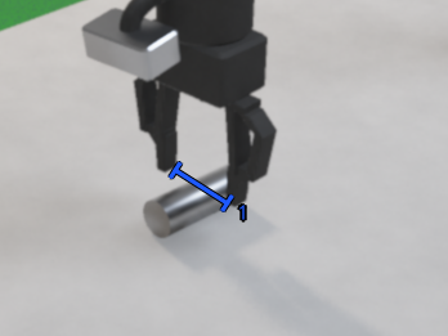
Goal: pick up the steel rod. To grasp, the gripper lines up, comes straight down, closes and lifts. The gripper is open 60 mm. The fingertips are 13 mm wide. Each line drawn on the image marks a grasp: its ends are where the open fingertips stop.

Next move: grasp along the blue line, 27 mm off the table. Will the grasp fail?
Yes
